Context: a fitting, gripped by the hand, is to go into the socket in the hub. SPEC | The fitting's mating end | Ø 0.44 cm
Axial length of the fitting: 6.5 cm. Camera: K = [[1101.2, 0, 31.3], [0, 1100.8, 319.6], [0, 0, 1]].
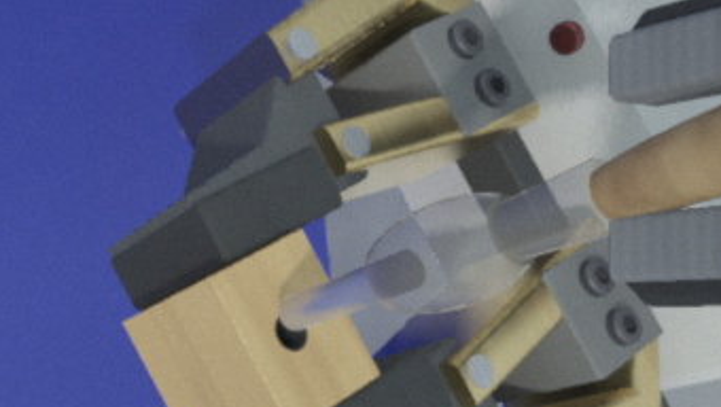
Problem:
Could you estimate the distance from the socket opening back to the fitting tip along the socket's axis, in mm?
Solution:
3.2 mm

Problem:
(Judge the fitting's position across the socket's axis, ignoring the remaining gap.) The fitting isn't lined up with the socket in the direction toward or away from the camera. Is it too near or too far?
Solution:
Too near

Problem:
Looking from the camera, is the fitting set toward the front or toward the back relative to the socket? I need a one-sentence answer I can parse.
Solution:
It is set toward the front.

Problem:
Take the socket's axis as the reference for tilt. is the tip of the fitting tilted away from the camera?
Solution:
no

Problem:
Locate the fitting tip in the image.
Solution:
(291, 314)

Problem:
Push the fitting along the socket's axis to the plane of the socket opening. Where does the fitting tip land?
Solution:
(275, 320)

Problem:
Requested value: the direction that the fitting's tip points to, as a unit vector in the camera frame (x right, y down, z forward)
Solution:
[-0.49, 0.26, 0.83]

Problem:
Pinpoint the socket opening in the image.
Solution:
(291, 331)
